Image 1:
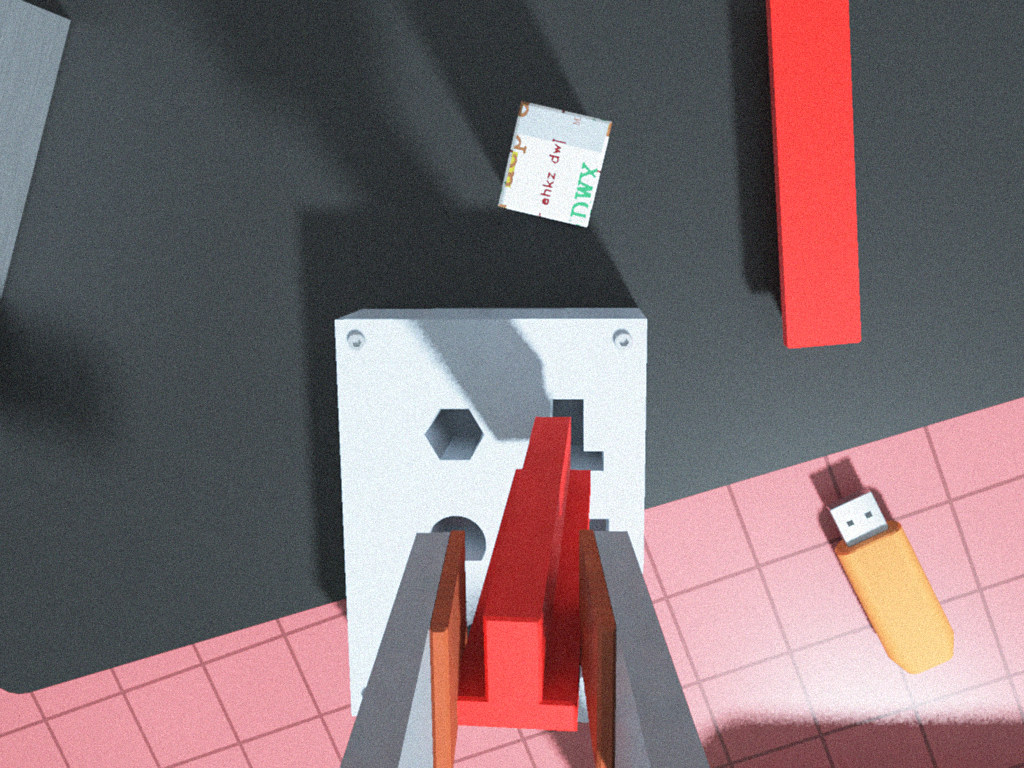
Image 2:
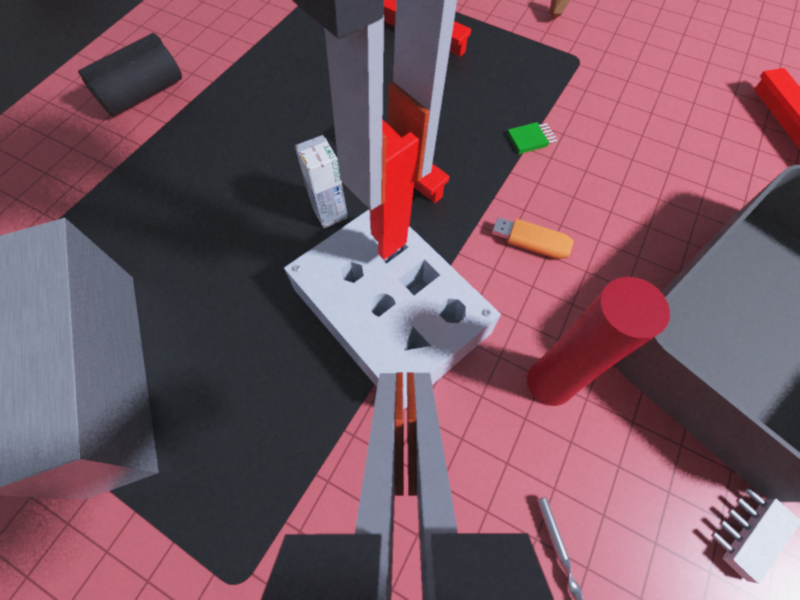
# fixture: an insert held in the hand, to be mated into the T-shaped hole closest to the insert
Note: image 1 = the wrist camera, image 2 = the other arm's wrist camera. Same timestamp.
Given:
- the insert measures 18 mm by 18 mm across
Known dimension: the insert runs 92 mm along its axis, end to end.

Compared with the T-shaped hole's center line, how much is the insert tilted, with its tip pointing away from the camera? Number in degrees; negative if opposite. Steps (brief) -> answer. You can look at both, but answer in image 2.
If it were straight, the insert would be seen about 33° from end-on
It's seen about 27° from end-on
Its rear end leans 33 - 27 = 6° towards the camera, so its tip points away from the camera
Answer: 6
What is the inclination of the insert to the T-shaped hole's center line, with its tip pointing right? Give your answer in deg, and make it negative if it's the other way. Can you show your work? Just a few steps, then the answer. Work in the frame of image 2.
Tip at [385, 241]
50 mm back along its center line: [386, 194]
If it were straight, that would be at [382, 185]
The difference has a component of 3.5 px right
At about 2.06 px/mm, that's 3.5 / 2.06 = 1.7 mm
Its rear end leans asin(1.7 / 50) = 2° that way, so its tip points left
Answer: -2
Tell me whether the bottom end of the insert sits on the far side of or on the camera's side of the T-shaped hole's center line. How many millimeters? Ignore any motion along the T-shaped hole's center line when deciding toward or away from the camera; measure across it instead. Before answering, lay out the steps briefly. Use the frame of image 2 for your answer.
Image 2: tip at [385, 241], T-shaped hole at [388, 245]
Image 1: tip at [553, 452], T-shaped hole at [567, 435]
Let g be the gap along the axis, d the offset away from image 2's camera, and s the offset to the right in image 2
s ≈ -1.4 mm
In image 2 it looks 2.9 mm out along the axis: 0.53 g + 0.85 d = 2.9
In image 1 it looks 4.2 mm out along the axis: 0.22 g - 0.8 d + 0.55 s = 4.2
Solving: g = 10.7 mm, d = -3.3 mm
Answer: Camera's side, 3.3 mm
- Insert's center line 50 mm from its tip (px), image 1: [536, 545]
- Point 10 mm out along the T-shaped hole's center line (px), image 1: [566, 444]
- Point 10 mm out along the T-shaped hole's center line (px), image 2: [387, 236]
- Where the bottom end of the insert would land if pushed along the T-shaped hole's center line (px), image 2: [386, 250]
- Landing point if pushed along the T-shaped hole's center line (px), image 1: [554, 442]
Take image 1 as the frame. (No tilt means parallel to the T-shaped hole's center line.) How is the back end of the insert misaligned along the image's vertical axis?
Tilted down
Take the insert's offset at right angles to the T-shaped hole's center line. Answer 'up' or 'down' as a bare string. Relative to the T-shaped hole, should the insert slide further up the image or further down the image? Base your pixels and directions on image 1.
up
